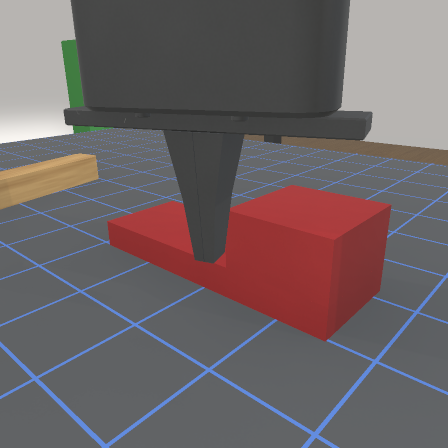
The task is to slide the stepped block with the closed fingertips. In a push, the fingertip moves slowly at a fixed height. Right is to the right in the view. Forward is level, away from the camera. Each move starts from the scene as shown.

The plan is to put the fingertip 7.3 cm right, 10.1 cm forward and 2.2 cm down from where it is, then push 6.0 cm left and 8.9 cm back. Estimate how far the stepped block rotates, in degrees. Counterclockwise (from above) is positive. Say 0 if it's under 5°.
-39

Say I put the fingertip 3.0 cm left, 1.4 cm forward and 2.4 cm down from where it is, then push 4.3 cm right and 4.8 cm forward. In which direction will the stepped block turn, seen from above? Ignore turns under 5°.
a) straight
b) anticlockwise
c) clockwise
c

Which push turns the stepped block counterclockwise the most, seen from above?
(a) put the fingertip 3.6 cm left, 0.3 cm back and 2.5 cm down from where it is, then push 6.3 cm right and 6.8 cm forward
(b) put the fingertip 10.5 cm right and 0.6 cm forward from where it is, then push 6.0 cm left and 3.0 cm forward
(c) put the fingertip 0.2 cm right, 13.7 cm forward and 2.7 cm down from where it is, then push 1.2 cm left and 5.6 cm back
(c)
